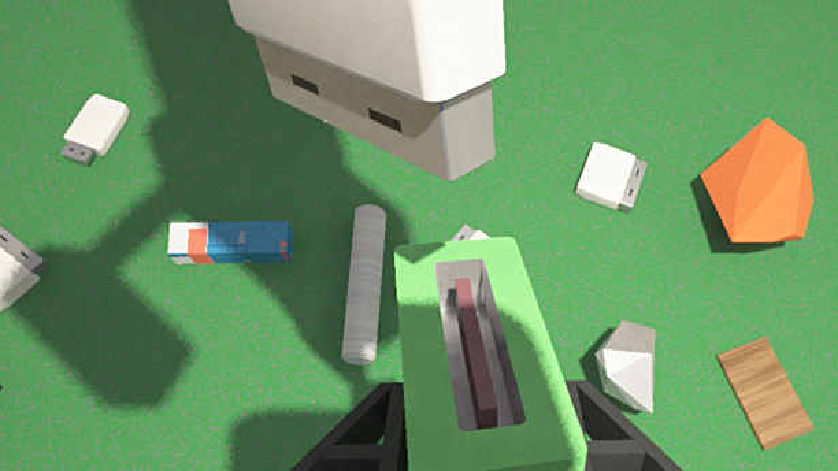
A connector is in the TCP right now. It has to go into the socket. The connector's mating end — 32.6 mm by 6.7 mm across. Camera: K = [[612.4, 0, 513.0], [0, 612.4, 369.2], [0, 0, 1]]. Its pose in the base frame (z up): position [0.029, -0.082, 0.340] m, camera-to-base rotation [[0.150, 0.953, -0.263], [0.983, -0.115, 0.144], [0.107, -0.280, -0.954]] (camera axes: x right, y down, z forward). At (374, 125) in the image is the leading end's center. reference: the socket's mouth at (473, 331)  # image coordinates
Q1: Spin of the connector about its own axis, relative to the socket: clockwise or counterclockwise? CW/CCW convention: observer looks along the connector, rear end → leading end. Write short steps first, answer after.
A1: Across its leading end, its midline runs from (351, 136) to (397, 115)
Matched to the socket, that would run from (345, 128) to (404, 122)
So it's rolled about 37° counterclockwise
=> Counterclockwise
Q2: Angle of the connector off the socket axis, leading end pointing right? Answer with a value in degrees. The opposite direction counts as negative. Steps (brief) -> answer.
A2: Leading end at (374, 125)
10 mm back along its center line: (355, 30)
If it were straight, that would be at (361, 28)
The difference has a component of 5.8 px left
At about 9.88 px/mm, that's 5.8 / 9.88 = 0.6 mm
Its rear end leans asin(0.6 / 10) = 3° that way, so its leading end points right
=> 3
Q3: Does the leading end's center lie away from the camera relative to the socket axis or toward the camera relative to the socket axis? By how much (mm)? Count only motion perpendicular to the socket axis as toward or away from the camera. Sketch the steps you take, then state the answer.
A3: Leading end at (374, 125), socket at (473, 331)
Gap along the axis ≈ 21.9 mm
Pushed straight in, it lands at (396, 284)
Its miss has a component of 52.8 px away from the camera
Scale that way ≈ 4.51 px/mm
Offset = 52.8 / 4.51 = 11.7 mm
=> Away, 11.7 mm
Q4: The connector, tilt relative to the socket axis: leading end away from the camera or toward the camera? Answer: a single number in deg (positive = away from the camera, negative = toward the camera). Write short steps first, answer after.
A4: If it were straight, the connector would be seen about 69° from end-on
It's seen about 66° from end-on
Its rear end leans 69 - 66 = 3° toward the camera, so its leading end points away from the camera
=> 3
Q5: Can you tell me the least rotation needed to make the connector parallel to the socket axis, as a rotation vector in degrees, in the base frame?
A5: [-3, -4, -2]
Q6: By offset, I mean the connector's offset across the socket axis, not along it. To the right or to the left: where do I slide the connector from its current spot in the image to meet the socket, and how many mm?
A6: To the right, 9.5 mm
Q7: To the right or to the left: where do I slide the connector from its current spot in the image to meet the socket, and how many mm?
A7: To the right, 9.5 mm
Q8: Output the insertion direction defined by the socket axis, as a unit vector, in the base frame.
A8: [0.52, 0.00, -0.85]
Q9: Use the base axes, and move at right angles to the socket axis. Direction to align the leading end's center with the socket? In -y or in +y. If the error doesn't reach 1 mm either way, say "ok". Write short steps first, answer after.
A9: Move right ≈ 9.5 mm, along [0.03, 1.00, 0.02]
Move away from the camera ≈ -11.7 mm, along [-0.85, 0.03, -0.52]
y: 9.5 × 1.0 + -11.7 × 0.03 = 9.1 mm
=> +y
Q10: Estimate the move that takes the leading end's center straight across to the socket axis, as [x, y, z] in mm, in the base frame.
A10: [10.3, 9.1, 6.3]
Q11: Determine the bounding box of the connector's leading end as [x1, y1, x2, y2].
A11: [272, 80, 497, 184]
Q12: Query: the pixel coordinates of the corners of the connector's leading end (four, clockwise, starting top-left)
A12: (272, 97), (317, 80), (497, 158), (450, 184)
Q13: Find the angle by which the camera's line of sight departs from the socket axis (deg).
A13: 51°
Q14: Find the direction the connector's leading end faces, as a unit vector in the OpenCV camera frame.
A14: [0.04, 0.68, 0.73]
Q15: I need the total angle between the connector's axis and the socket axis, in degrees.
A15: 5°
